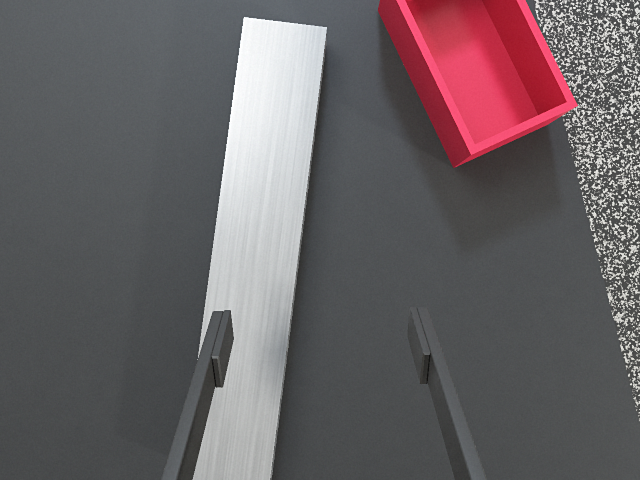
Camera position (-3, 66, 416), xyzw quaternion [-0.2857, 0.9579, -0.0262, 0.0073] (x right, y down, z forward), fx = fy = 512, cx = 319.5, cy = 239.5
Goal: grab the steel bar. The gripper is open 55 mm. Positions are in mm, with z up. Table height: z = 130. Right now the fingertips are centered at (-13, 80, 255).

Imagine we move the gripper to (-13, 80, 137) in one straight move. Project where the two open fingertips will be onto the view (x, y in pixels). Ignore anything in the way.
(269, 300) and (370, 298)

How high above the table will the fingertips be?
7 mm

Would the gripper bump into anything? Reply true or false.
true
